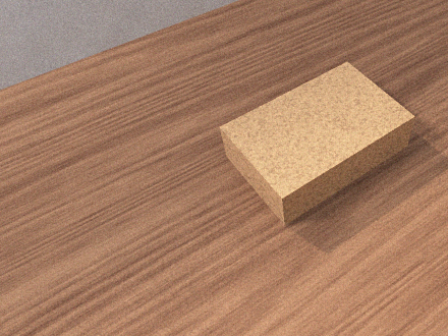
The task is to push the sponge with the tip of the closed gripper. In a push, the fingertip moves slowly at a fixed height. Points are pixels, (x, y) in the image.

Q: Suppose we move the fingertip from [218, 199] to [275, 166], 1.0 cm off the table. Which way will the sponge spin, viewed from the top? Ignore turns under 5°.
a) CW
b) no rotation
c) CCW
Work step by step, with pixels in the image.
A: In the image, it goes mostly right.
The center of mass is at [318, 136]. Projected to the push's height, it's at [318, 141].
The push's line passes through the center of mass.
Pushing right, through the center of mass, slides it with almost no turn.
Answer: b
